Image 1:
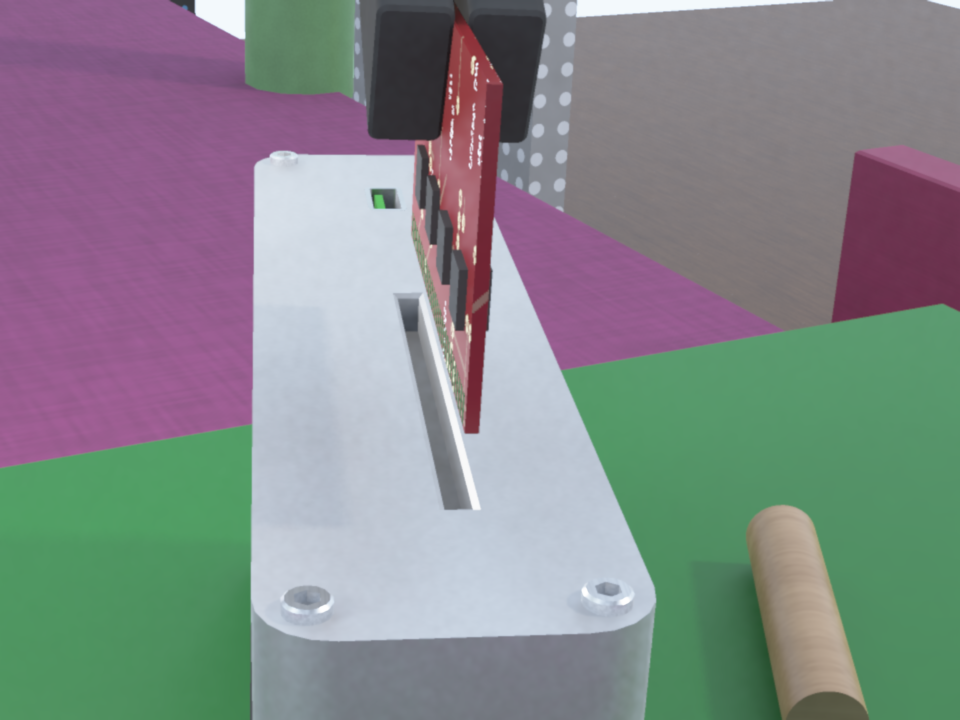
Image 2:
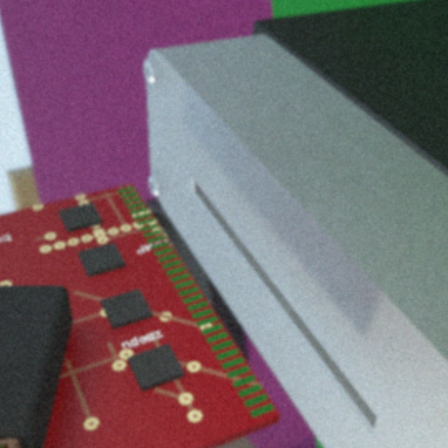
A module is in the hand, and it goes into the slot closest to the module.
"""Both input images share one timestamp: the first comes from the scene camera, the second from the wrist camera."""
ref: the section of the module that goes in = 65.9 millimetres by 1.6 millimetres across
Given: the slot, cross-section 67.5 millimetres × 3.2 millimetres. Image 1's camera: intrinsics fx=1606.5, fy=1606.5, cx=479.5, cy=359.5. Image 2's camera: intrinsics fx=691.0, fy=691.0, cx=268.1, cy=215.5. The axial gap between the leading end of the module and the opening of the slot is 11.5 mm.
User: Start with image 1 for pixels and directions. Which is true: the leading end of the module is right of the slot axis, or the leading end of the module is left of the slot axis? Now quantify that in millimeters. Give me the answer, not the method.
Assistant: Right, 1 mm

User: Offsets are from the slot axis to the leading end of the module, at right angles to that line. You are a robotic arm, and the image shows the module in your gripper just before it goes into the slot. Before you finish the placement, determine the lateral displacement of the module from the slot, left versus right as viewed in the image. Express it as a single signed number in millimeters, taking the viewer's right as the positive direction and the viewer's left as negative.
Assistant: +1 mm

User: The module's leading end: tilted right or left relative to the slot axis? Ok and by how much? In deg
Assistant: Left, 1°

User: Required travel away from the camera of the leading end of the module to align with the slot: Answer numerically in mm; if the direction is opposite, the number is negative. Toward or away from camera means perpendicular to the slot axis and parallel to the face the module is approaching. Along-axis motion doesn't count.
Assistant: 6

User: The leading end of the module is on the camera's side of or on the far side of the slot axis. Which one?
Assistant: Camera's side
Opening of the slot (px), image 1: [430, 385]
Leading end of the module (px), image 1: [439, 320]
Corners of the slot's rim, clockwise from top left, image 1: [397, 294], [419, 294], [473, 506], [445, 507]
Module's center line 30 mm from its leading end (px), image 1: [453, 83]
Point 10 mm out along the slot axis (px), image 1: [432, 313]
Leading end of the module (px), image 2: [193, 280]
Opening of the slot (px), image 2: [265, 282]
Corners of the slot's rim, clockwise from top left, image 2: [192, 179], [373, 416], [370, 430], [192, 192]
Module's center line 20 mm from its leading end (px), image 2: [83, 314]
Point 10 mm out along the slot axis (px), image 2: [214, 298]
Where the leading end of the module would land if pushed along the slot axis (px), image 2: [250, 264]
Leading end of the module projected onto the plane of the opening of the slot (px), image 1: [436, 403]

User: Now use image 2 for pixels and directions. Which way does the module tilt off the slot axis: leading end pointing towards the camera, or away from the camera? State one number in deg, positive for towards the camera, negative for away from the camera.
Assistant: 1
